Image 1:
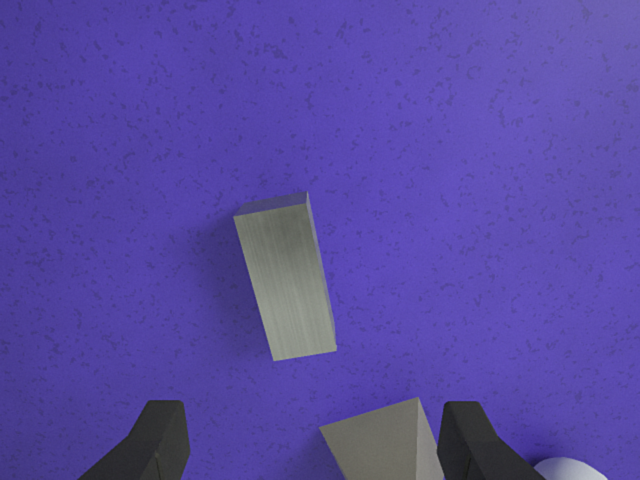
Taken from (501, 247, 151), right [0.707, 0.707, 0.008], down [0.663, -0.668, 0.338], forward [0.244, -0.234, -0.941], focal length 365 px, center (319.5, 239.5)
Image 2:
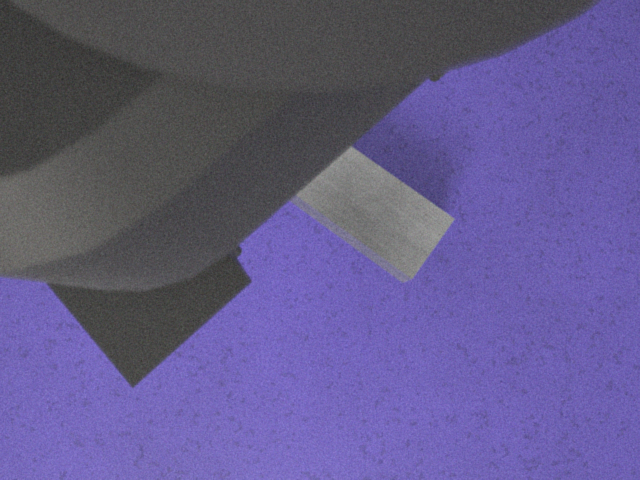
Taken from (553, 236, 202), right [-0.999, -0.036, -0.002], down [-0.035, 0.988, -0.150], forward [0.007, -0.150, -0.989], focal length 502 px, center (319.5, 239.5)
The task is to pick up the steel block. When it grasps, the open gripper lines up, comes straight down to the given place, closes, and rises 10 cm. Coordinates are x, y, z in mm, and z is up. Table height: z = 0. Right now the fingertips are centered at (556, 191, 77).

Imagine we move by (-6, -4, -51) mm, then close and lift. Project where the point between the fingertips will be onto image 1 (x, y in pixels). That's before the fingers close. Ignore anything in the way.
(296, 317)

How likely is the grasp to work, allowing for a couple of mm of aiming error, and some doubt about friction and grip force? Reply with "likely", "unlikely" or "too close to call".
unlikely
